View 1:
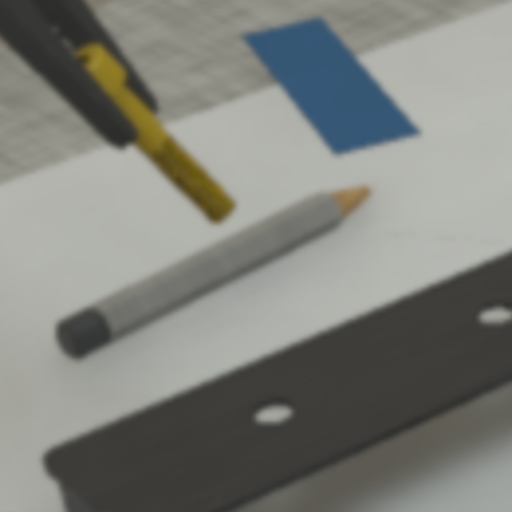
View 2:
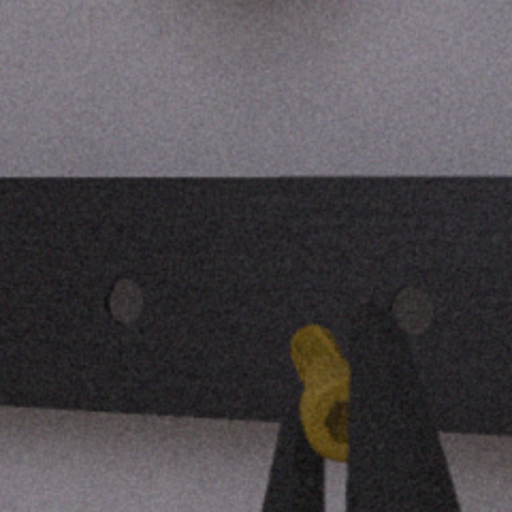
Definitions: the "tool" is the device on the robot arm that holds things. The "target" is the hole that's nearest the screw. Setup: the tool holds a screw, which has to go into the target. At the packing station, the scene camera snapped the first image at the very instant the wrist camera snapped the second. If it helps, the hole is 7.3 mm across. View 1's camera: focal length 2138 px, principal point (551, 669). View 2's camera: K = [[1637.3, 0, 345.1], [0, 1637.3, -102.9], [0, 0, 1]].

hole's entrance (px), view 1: (273, 410)
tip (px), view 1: (223, 212)
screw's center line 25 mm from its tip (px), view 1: (125, 112)
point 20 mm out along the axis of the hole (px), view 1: (255, 315)
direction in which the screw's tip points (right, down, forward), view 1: [0.55, 0.51, 0.66]
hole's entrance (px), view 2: (410, 310)
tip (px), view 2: (312, 346)
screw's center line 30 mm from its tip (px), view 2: (341, 407)
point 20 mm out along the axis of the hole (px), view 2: (361, 315)
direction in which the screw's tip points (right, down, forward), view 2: [-0.13, 0.05, 0.99]
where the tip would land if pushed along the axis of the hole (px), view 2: (416, 332)
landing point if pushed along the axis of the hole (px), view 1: (259, 405)
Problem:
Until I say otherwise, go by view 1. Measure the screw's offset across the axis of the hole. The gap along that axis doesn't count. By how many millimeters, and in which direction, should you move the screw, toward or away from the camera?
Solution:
2 mm toward the camera
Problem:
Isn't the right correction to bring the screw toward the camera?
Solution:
Yes
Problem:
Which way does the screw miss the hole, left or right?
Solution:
left
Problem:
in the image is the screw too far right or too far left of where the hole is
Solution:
too far left
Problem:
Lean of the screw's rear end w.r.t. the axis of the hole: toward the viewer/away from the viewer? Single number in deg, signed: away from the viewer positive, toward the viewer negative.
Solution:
-5.1
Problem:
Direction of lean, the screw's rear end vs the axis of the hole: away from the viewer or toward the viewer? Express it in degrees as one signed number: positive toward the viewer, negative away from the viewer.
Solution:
5.1
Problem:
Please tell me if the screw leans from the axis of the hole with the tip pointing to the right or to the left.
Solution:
right
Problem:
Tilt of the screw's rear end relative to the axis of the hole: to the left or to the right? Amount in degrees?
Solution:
left, 31.0°
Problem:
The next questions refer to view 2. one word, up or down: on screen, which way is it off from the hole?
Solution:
down
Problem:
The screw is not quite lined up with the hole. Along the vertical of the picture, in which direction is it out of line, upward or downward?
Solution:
Downward
